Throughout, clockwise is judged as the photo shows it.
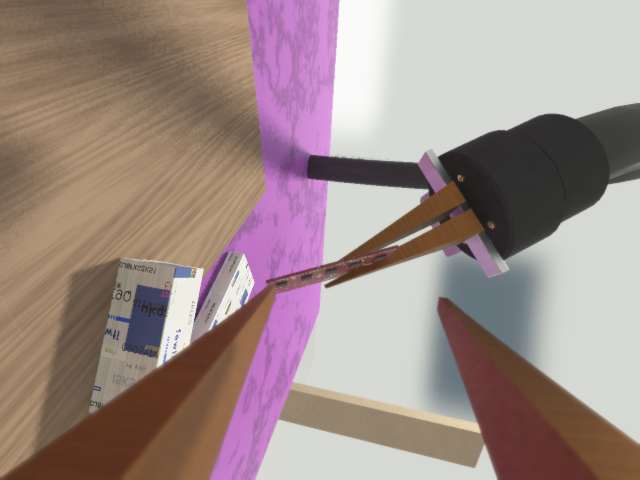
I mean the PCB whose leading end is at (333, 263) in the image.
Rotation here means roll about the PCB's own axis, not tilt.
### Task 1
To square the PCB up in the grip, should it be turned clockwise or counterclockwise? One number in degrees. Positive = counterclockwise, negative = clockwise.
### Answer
11.1
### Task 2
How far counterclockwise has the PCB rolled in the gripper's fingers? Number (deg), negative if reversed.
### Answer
-11.1
